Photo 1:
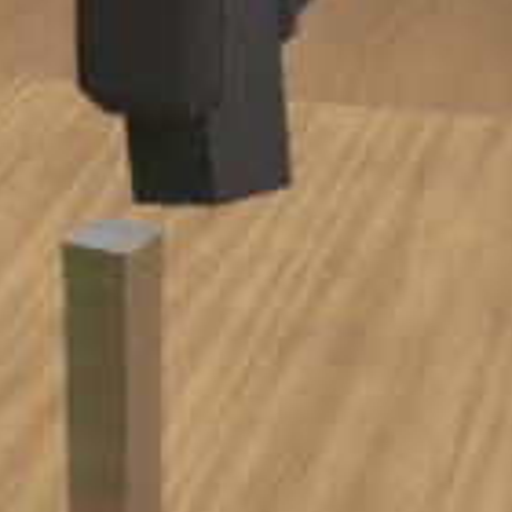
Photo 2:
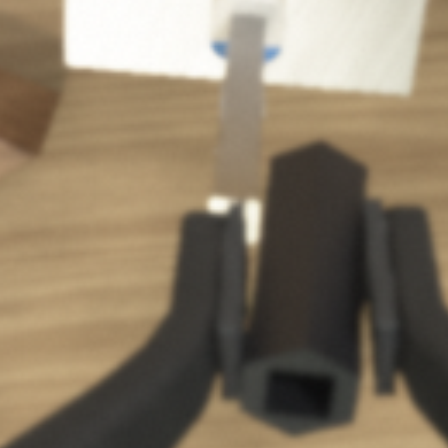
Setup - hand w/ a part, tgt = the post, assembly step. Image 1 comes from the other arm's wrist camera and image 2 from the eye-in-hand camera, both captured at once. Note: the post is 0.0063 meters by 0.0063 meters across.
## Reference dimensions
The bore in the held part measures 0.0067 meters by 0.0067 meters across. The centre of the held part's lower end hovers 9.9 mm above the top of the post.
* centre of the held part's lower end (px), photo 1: (210, 185)
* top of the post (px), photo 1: (113, 234)
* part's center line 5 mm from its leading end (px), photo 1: (203, 119)
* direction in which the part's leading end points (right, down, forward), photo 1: [0.12, 0.93, 0.35]
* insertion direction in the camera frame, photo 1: [0.02, 0.89, 0.46]
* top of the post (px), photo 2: (233, 220)
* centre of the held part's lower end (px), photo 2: (316, 181)
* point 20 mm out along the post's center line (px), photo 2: (226, 318)
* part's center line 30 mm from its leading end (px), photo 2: (300, 378)
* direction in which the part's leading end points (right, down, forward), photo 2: [0.06, -0.57, 0.82]
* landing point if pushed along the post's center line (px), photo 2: (314, 139)
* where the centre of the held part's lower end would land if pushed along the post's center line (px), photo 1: (208, 307)

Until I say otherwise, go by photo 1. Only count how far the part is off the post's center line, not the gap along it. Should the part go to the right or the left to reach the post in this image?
The left

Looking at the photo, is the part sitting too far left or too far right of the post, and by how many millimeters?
Too far right, 8 mm

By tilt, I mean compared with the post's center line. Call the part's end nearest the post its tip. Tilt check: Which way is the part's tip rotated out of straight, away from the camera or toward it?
The tip is rotated 6.9° toward the camera.

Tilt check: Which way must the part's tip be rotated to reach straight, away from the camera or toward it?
The tip must be rotated 6.9° away from the camera.

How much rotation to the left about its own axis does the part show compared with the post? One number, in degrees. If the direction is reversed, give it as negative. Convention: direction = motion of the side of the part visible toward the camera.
-0.5

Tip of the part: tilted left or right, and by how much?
Right by 6.0°

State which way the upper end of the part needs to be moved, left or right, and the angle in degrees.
Right, 6.0 degrees

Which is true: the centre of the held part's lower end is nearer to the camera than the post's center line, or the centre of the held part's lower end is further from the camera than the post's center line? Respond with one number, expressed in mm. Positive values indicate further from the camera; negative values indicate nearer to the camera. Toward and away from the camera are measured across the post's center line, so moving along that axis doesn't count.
-14

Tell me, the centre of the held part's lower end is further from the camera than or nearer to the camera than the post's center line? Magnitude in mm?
nearer, 14 mm
